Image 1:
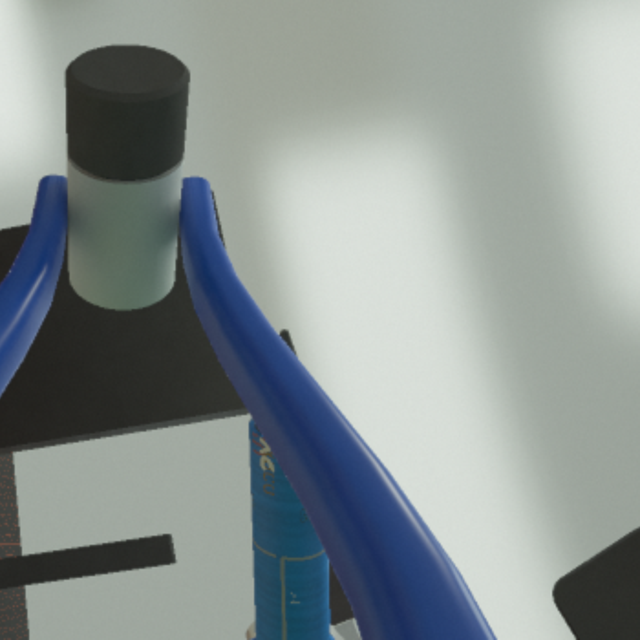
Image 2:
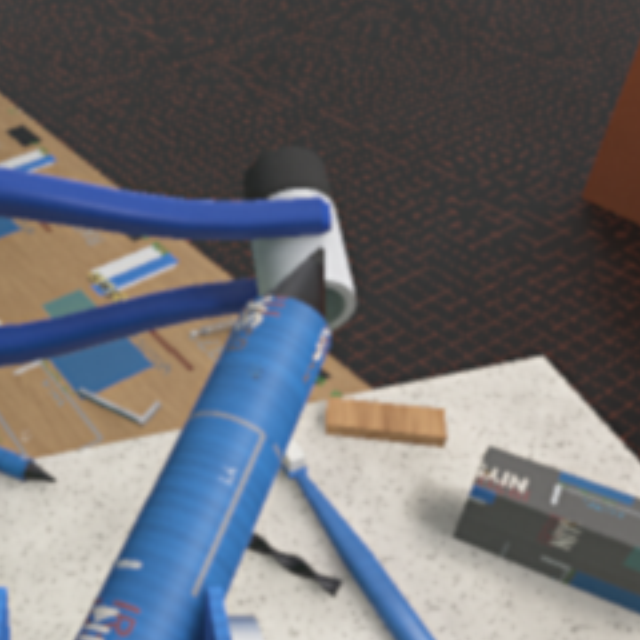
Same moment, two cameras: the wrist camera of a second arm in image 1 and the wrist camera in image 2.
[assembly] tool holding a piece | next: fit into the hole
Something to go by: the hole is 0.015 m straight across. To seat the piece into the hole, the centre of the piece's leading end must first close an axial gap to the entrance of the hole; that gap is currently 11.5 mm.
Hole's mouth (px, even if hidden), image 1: (121, 274)
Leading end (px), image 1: (284, 330)
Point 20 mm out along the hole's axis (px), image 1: (119, 353)
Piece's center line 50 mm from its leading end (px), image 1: (290, 579)
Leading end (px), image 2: (321, 250)
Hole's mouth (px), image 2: (308, 309)
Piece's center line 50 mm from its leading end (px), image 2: (207, 498)
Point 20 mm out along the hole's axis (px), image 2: (324, 391)
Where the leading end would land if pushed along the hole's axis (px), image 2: (310, 201)
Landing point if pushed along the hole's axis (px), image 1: (293, 283)
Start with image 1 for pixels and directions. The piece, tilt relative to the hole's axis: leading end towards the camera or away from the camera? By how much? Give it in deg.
Away, 25°
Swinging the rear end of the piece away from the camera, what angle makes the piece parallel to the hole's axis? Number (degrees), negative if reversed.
25
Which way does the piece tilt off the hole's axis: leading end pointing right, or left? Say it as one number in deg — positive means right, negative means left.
-8
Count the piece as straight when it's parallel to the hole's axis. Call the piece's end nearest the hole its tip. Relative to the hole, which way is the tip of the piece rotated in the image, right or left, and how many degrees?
Left, 8 degrees
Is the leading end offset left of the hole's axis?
No
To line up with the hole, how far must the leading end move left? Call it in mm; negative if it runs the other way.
30.2
